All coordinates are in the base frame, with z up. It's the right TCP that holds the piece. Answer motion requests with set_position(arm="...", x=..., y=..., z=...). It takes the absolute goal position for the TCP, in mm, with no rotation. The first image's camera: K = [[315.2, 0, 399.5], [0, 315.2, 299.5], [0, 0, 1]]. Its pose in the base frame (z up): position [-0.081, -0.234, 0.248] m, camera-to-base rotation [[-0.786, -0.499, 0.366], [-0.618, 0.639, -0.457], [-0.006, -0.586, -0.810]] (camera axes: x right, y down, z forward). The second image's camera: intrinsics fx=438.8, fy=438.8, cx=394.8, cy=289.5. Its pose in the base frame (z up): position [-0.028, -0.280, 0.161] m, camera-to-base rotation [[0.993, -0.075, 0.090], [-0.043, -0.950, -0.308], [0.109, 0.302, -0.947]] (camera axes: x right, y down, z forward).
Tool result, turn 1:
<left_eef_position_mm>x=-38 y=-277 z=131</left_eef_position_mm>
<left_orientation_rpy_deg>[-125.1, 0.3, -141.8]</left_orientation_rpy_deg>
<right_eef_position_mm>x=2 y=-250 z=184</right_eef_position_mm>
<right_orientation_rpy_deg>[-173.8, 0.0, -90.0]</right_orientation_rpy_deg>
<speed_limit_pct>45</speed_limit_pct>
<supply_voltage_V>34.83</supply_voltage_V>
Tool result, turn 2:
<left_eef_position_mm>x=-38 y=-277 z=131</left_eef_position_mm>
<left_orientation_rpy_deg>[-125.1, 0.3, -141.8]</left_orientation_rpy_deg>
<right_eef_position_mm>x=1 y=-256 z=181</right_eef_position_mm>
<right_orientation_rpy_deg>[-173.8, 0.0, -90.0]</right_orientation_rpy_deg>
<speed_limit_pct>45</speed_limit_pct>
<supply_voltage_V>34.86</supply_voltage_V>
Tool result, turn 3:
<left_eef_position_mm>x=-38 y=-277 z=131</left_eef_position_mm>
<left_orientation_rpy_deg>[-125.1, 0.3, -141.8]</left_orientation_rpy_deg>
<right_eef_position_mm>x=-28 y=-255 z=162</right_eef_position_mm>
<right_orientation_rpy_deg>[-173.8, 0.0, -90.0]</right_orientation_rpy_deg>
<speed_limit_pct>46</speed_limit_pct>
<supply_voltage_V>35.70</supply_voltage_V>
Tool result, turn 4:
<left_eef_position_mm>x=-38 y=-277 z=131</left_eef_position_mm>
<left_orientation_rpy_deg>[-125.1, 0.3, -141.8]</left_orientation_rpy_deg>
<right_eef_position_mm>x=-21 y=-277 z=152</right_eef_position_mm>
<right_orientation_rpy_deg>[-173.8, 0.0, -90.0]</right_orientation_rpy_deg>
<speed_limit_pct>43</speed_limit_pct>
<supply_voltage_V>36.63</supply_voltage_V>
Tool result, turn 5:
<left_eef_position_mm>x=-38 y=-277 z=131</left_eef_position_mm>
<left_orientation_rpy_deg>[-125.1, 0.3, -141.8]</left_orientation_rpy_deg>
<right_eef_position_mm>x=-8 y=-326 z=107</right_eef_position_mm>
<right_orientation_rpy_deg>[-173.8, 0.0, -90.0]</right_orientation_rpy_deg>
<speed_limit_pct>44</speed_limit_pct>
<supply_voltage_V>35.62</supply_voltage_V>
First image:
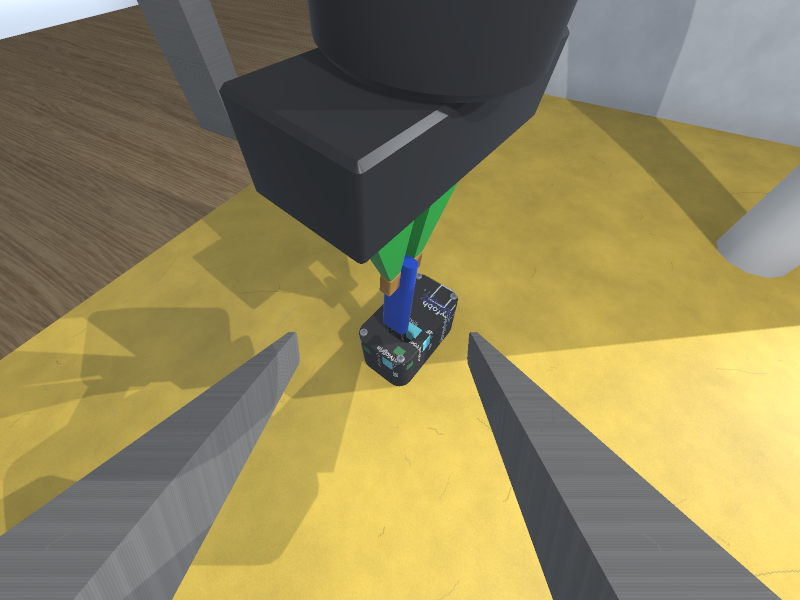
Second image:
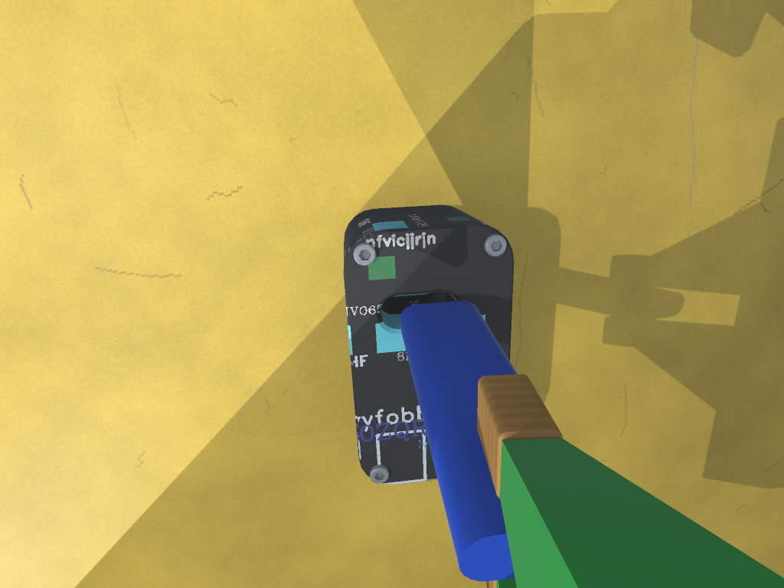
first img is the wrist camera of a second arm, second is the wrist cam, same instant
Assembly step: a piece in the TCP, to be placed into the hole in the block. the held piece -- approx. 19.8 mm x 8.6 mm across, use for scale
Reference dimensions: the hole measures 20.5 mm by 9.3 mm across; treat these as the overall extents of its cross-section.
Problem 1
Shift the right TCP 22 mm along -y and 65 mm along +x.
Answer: set_position(arm="right", x=57, y=-348, z=107)
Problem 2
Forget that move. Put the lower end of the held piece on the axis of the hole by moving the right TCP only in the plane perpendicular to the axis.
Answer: set_position(arm="right", x=-12, y=-326, z=107)
